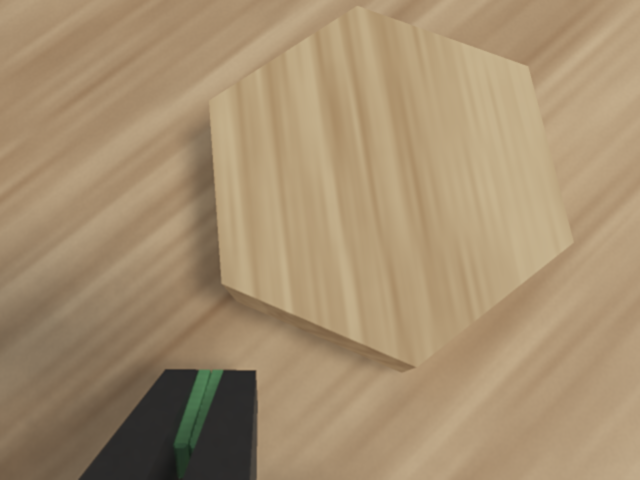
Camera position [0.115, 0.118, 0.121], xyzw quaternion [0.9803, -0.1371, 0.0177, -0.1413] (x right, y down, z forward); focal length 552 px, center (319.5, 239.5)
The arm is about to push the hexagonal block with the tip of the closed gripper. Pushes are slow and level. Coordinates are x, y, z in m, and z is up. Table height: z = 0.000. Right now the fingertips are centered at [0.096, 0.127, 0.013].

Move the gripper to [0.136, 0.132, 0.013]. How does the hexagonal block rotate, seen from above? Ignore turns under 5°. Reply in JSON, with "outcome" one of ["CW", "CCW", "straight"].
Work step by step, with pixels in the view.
The push goes from [213, 383] to [409, 300].
In the view, it goes mostly right.
The center of mass is at [379, 186]. Projected to the push's height, it's at [380, 181].
The push's line passes below the center of mass.
Pushing right, below the center of mass, turns it counterclockwise.
Answer: {"outcome": "CCW"}

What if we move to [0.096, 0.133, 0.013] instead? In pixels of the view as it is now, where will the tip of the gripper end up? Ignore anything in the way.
[206, 353]

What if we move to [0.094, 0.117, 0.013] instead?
[214, 437]

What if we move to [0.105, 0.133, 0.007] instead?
[258, 339]
